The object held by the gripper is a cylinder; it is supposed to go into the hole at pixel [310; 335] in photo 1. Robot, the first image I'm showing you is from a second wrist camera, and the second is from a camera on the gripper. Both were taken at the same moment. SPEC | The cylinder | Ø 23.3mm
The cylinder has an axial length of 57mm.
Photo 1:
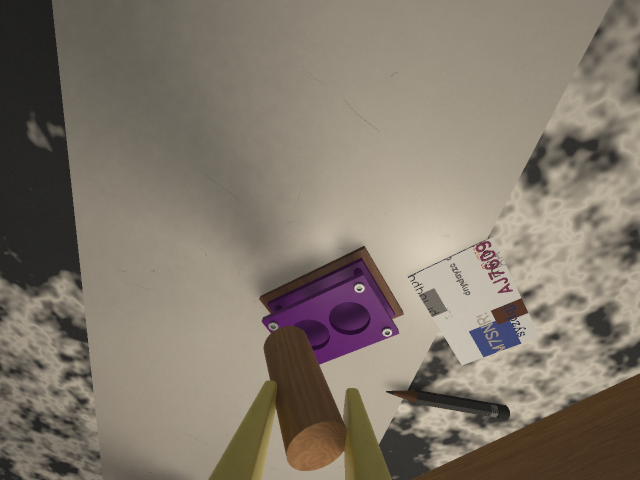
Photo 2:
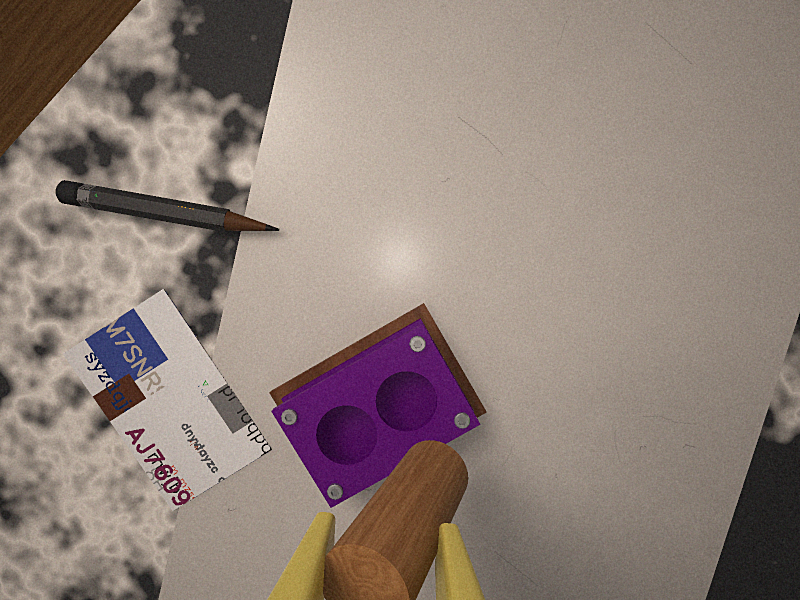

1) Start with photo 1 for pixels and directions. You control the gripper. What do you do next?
Tilt the cylinder's tail end 20° left and 8° away from the camera, pivoting on its tip. Shift the cylinder 12.3 mm right and 15.0 mm away from the camera. Then slide it straight in.
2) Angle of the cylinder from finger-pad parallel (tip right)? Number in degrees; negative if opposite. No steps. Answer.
-20
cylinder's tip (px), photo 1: (286, 345)
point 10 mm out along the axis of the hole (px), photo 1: (308, 347)
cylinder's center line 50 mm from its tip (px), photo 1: (312, 428)
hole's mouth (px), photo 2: (406, 401)
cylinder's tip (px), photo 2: (435, 472)
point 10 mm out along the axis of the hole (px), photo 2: (406, 409)
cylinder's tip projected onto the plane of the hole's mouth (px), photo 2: (430, 442)
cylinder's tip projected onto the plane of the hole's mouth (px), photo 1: (293, 312)
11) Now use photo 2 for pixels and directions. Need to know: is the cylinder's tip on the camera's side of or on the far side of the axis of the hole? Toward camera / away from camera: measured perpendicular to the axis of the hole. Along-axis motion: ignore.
far side
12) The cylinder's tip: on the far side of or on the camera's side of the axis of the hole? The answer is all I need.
far side
